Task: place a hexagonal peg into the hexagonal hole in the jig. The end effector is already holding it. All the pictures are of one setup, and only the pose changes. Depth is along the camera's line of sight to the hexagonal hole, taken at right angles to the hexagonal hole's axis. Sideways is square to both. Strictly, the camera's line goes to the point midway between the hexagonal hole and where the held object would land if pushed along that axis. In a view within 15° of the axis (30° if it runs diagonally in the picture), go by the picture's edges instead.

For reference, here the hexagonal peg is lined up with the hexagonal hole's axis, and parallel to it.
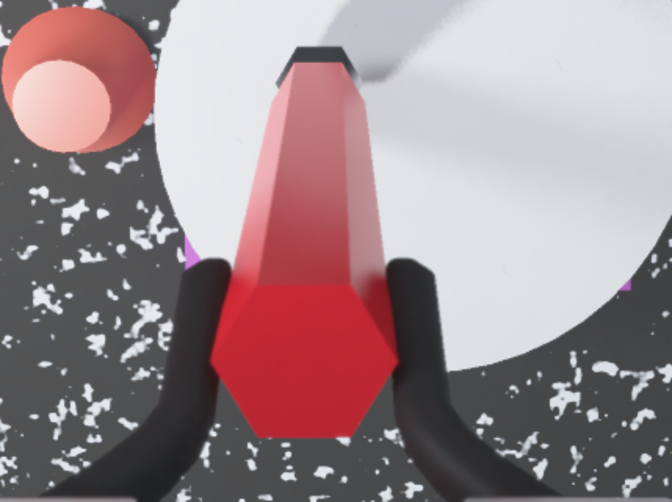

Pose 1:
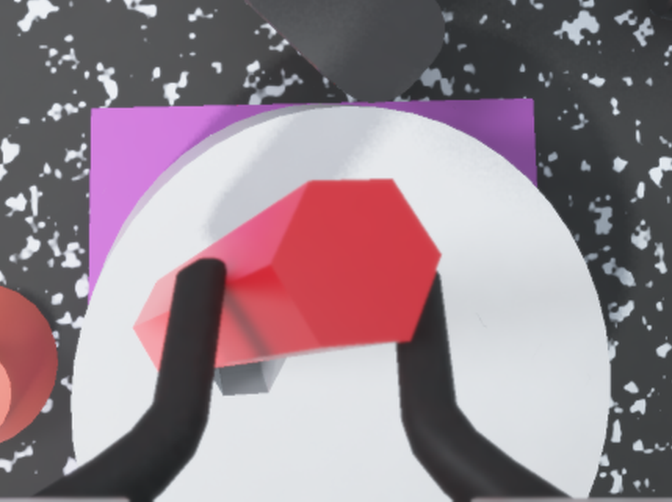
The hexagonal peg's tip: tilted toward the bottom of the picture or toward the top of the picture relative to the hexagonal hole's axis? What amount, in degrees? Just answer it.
Down, 16°

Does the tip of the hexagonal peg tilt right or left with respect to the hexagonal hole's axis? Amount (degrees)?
Left, 10°

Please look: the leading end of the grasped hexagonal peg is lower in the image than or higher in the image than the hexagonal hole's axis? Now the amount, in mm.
Higher, 10.6 mm

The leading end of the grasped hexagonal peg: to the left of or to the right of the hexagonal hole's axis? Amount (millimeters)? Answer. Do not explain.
Left, 12.6 mm
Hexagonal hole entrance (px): [245, 353]

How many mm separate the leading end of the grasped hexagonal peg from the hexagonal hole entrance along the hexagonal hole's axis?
Hard to tell from nearly end-on: roughly 13 to 35 mm. A side view would settle it.

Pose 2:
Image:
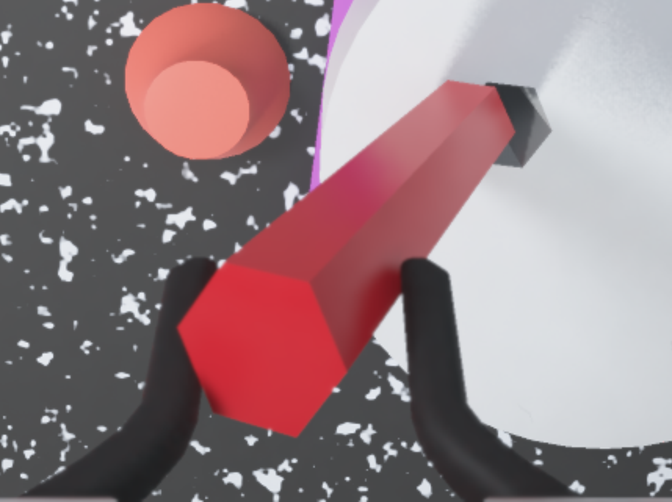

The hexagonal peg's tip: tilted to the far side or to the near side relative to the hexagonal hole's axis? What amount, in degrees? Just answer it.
Far side, 12°

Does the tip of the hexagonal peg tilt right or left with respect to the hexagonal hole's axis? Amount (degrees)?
Right, 16°

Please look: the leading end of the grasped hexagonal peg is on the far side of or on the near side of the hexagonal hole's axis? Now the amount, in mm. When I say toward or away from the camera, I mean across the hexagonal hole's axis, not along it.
Near side, 4.5 mm

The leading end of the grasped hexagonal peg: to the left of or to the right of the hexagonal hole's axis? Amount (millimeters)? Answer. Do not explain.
Left, 5.9 mm
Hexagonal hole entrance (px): [504, 125]
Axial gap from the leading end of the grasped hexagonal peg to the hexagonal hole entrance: 3.1 mm
